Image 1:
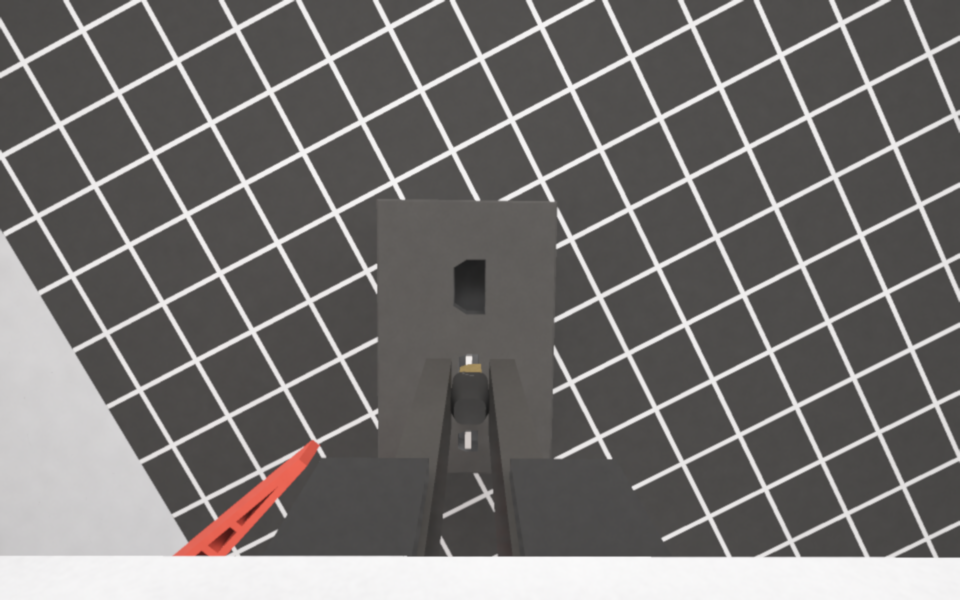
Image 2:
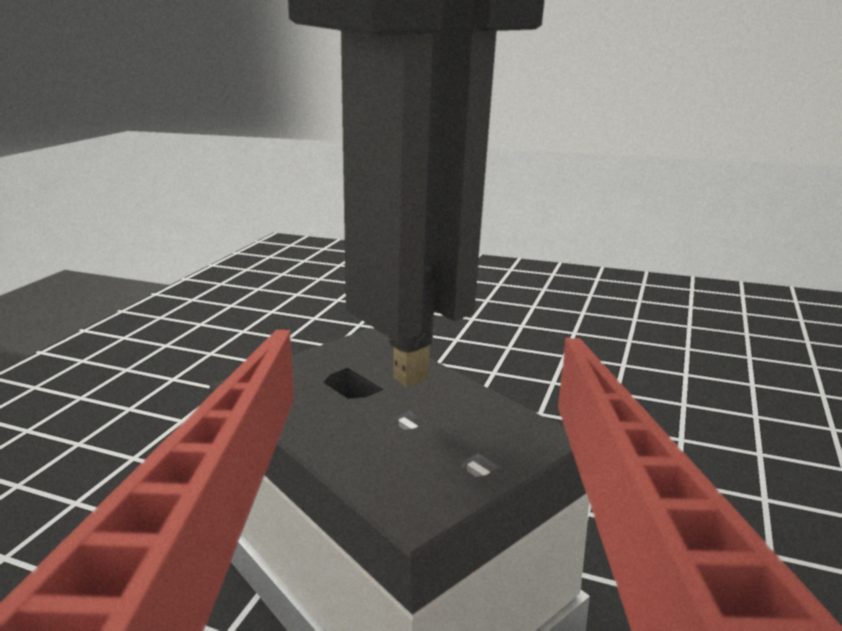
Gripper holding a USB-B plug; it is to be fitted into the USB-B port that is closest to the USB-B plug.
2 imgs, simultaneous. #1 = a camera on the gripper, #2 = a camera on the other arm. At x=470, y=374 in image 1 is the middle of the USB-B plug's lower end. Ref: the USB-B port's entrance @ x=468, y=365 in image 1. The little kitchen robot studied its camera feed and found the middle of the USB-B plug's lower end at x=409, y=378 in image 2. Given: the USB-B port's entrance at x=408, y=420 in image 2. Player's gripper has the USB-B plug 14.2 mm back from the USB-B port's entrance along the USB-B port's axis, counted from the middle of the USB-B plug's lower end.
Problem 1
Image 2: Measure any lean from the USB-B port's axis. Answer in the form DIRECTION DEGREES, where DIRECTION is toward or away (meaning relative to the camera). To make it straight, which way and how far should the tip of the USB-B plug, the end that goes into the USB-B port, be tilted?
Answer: toward 3
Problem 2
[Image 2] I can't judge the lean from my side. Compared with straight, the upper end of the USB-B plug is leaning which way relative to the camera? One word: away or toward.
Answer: toward
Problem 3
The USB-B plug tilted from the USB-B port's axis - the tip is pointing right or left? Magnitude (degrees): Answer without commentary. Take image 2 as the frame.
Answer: left, 3°
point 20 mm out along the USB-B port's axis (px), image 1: x=468, y=377
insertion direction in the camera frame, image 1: [-0.01, -0.09, 1.00]
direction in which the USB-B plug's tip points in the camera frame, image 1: [-0.02, -0.17, 0.99]
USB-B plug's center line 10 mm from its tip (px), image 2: x=410, y=348
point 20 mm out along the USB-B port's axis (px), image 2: x=406, y=361
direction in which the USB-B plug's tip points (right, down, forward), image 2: [-0.03, 0.89, 0.46]
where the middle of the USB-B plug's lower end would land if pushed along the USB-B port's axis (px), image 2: x=410, y=420
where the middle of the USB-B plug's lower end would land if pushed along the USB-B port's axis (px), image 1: x=470, y=366
